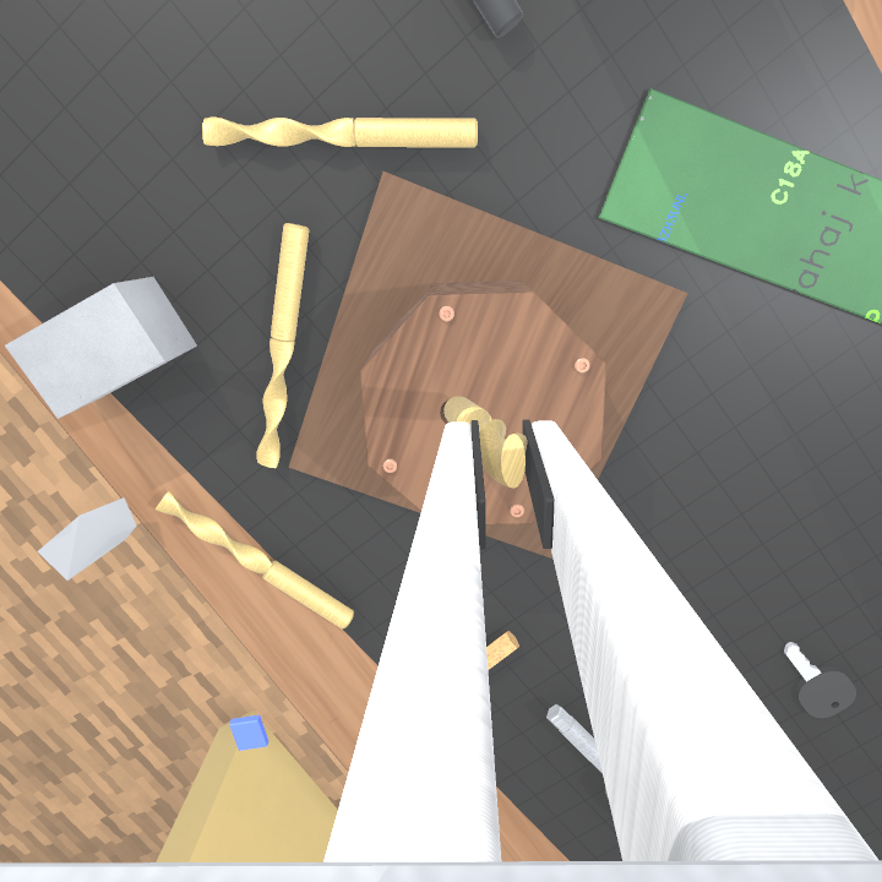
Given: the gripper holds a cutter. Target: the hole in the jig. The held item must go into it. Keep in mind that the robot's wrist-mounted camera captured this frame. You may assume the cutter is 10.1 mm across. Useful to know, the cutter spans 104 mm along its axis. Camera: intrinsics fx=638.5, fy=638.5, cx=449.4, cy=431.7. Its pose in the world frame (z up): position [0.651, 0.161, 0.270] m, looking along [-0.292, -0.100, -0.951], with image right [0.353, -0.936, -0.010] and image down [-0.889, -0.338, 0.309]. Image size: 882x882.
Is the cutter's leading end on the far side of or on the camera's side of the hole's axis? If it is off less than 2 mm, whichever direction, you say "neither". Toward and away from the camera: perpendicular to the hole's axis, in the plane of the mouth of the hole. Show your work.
Leading end at x=458, y=410, hole at x=454, y=412
Gap along the axis ≈ 9.0 mm
Pushed straight in, it lands at x=458, y=403
Its miss has a component of 9.0 px towards the camera
Scale that way ≈ 2.71 px/mm
Offset = 9.0 / 2.71 = 3.3 mm
Answer: Camera's side
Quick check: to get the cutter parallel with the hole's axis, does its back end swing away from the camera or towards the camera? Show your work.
Leading end at x=458, y=410
50 mm back along its center line: x=476, y=427
If it were straight, that would be at x=458, y=462
The difference has a component of 33.7 px towards the camera
At about 3.56 px/mm, that's 33.7 / 3.56 = 9.5 mm
Its back end leans asin(9.5 / 50) = 11° that way, so its leading end points away from the camera
Answer: Away
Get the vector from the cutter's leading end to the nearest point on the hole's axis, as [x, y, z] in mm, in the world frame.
[-3.6, 0.0, 0.0]
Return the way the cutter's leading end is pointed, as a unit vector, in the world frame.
[-0.21, 0.02, -0.98]
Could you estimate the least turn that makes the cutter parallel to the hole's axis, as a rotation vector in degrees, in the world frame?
[-1, -12, 0]
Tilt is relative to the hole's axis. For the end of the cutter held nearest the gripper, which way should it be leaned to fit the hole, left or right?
left
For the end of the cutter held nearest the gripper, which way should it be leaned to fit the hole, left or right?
left
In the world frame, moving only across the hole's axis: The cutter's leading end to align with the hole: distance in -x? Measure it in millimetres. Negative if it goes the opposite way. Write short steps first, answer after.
Move right ≈ -1.3 mm, along [0.36, -0.93, 0.00]
Move away from the camera ≈ 3.3 mm, along [-0.93, -0.36, 0.00]
x: -1.3 × 0.36 + 3.3 × -0.93 = -3.5 mm
Answer: 3.5
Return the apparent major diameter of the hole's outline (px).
29 px
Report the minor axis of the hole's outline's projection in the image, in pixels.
28 px
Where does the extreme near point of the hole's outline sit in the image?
x=454, y=398
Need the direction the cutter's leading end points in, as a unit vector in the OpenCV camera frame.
[-0.08, -0.12, 0.99]
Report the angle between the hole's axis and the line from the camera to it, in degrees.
16°
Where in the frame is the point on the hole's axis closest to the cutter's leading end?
x=454, y=419
